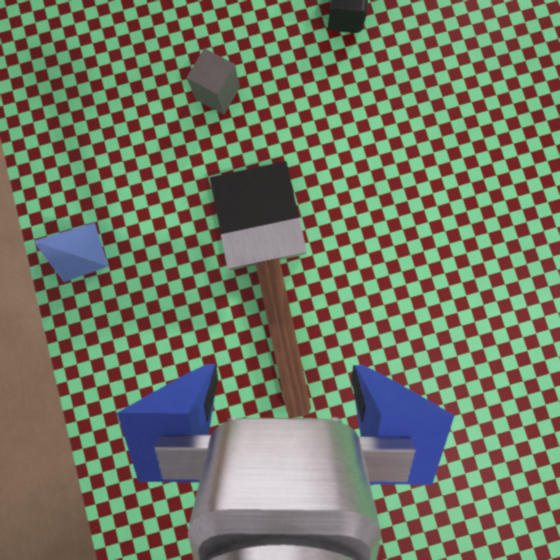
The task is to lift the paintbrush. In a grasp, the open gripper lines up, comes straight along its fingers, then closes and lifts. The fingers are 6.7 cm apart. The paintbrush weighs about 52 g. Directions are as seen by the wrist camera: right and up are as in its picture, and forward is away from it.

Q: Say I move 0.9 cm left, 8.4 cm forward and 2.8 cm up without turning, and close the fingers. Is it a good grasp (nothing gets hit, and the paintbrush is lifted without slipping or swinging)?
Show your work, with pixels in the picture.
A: Open fingertips: (227, 304) and (316, 304)
Their height above the table: 0.4 cm
Way in: clear.
The fingers overlap it by 1.2 cm from their tips.
Width at the pads: 2.1 cm
Once gripped, the pads press on it head-on.
Weight: about 52 g
Center of mass: (267, 258)
The pads can hold that.
Answer: Yes

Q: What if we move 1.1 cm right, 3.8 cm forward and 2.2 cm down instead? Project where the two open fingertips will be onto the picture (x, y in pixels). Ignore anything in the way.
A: (247, 389) and (355, 390)

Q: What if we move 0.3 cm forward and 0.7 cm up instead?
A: (218, 357) and (350, 357)

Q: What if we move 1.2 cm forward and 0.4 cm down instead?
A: (221, 373) and (347, 374)

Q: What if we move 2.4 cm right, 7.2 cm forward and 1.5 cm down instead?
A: (270, 364) and (363, 364)
